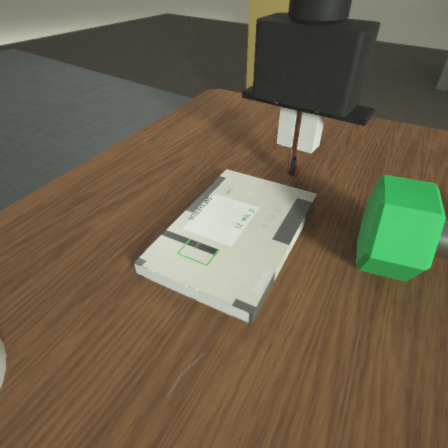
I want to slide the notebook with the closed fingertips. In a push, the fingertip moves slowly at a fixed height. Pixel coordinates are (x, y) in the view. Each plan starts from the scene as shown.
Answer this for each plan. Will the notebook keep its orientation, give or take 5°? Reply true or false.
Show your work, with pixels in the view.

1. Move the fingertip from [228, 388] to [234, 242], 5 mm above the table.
Center of mass: [236, 229]
Looking along the push, its line passes 1 mm left of the center of mass.
That leaves almost no lever to turn it.
Answer: true

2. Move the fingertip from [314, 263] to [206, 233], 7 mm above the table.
Center of mass: [236, 229]
Looking along the push, its line passes 14 mm left of the center of mass.
Pushing on the left turns it clockwise.
Answer: false

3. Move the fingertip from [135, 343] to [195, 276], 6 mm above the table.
Center of mass: [236, 229]
Looking along the push, its line passes 1 mm right of the center of mass.
That leaves almost no lever to turn it.
Answer: true
